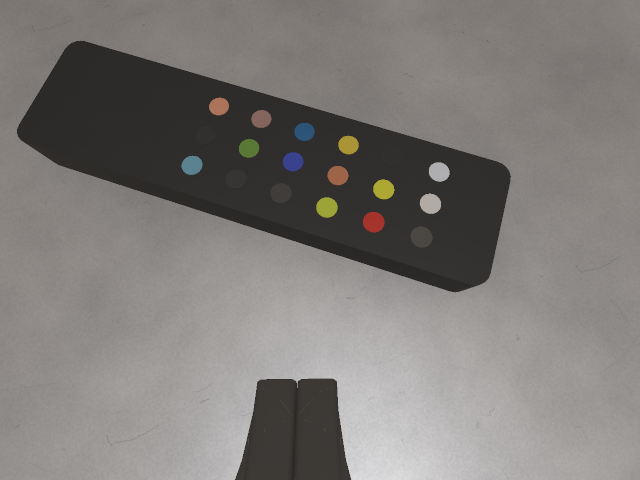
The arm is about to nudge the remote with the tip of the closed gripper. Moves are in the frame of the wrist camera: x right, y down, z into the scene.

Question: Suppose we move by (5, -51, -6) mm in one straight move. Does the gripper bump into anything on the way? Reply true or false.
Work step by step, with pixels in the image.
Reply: Path of the gripper's tip: (298, 394) to (314, 224)
Height above the table: 14 mm to 33 mm
Nothing is in the way.
Answer: false

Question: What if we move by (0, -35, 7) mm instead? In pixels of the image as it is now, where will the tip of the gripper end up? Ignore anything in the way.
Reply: (299, 274)
